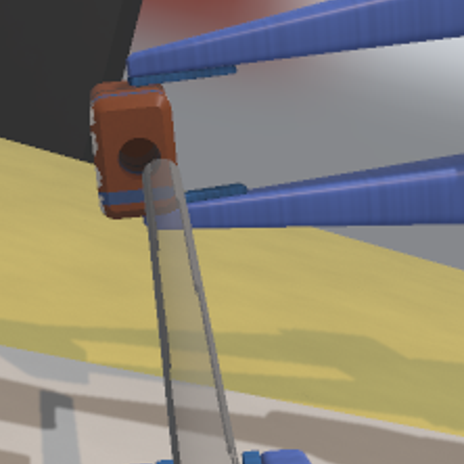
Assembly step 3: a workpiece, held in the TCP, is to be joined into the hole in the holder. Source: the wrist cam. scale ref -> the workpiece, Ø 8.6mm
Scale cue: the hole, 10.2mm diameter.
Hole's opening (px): [139, 159]
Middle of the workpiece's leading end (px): [161, 177]
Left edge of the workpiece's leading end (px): [142, 177]
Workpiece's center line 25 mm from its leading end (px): [167, 214]
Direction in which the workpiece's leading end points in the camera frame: [-0.08, -0.34, 0.94]
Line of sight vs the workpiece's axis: 18°
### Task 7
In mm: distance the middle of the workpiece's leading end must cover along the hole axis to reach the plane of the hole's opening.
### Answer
Hard to tell from nearly end-on: about 13 to 45 mm. A look from the side would help.
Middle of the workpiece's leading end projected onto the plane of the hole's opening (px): [156, 160]
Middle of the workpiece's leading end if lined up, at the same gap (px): [142, 176]
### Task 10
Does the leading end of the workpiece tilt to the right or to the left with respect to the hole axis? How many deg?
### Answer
0°
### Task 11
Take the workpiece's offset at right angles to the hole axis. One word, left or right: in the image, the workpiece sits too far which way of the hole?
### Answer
right
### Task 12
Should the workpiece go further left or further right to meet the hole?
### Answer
left
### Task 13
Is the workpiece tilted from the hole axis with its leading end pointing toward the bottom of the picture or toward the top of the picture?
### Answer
Up
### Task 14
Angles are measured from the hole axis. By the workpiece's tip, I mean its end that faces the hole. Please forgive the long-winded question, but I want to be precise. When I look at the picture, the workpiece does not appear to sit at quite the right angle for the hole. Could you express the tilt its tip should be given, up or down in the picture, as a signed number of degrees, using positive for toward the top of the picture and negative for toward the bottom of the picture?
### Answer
-6°
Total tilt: 6°
